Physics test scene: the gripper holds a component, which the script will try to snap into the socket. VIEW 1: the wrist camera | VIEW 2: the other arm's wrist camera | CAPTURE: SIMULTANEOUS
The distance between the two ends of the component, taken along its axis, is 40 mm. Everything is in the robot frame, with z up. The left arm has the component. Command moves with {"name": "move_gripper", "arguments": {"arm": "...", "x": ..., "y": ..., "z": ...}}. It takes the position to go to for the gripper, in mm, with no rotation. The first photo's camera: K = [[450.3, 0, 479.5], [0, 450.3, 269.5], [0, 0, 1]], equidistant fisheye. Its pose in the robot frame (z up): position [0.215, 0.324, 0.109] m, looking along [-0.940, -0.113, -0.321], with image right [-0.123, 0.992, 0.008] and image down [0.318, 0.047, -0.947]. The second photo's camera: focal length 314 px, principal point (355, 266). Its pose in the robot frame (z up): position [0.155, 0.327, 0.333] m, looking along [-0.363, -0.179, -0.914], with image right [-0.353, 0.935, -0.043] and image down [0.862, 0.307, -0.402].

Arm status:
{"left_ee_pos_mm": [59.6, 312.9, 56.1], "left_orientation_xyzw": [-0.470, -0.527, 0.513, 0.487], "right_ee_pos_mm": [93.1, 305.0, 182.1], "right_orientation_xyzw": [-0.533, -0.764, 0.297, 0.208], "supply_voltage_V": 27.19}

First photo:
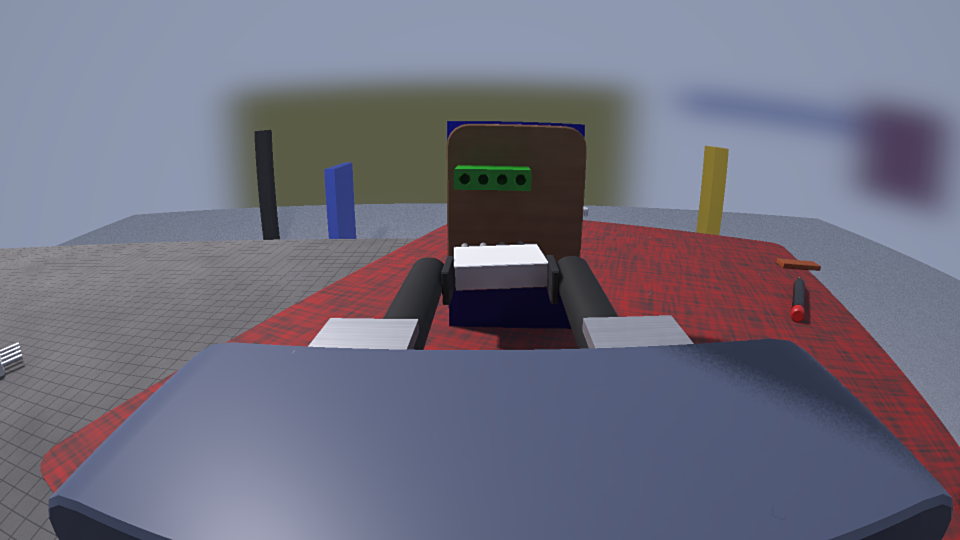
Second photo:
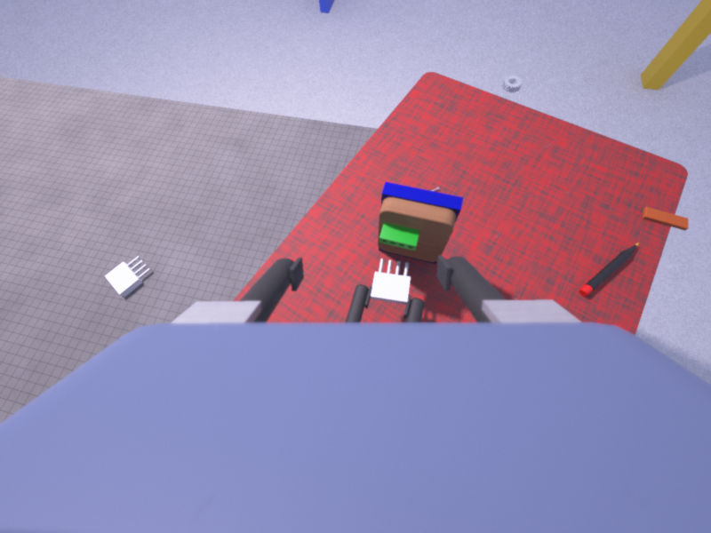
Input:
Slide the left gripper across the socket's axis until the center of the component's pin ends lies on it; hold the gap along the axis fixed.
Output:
{"name": "move_gripper", "arguments": {"arm": "left", "x": 59.6, "y": 312.4, "z": 84.4}}
